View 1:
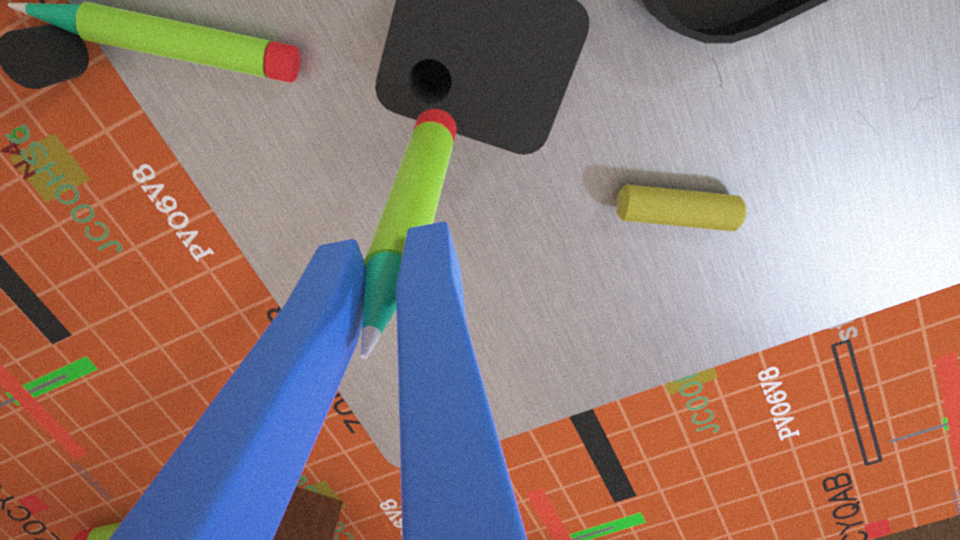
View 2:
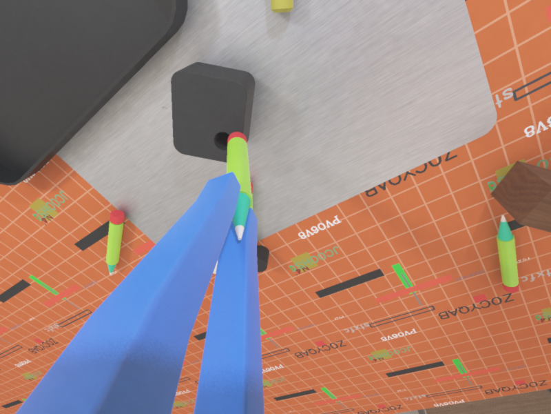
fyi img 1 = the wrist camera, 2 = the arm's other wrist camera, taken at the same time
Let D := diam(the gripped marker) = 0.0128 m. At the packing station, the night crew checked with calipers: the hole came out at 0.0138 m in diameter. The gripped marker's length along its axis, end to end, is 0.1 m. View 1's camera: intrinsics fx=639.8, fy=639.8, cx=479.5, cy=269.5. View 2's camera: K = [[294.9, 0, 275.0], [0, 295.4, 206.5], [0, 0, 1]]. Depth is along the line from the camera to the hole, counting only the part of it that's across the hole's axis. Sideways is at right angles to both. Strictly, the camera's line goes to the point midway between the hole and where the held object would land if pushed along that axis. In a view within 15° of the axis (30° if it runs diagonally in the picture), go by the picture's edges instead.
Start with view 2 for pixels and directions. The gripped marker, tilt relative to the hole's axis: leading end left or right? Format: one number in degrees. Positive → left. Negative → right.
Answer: 11.1
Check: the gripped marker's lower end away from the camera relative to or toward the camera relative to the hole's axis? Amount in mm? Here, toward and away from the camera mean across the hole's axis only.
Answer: Toward, 10 mm
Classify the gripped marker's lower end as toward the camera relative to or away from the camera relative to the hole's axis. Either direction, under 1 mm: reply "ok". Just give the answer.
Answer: Toward
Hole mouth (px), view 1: (430, 81)
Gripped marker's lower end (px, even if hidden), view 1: (436, 126)
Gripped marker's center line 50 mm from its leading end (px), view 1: (408, 214)
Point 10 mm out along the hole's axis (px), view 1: (426, 87)
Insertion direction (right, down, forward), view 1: [0.02, -0.45, 0.89]
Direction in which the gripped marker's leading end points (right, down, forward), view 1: [0.09, -0.62, 0.78]
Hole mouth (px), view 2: (223, 141)
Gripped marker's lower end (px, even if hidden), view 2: (237, 140)
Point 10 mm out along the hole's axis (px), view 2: (219, 146)
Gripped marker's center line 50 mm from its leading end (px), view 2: (238, 177)
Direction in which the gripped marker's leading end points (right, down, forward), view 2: [-0.11, -0.59, 0.80]
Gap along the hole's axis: 8 mm
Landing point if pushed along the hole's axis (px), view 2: (239, 136)
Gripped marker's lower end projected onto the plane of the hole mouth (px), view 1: (438, 120)
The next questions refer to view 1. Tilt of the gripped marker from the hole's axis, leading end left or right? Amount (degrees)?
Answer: Right, 3.6°
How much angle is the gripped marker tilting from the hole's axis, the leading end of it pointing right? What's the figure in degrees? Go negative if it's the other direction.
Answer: 3.6
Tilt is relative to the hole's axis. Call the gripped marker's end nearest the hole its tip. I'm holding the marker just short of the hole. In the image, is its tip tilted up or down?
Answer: Up
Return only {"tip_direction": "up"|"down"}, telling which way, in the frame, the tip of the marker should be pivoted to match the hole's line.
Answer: {"tip_direction": "down"}
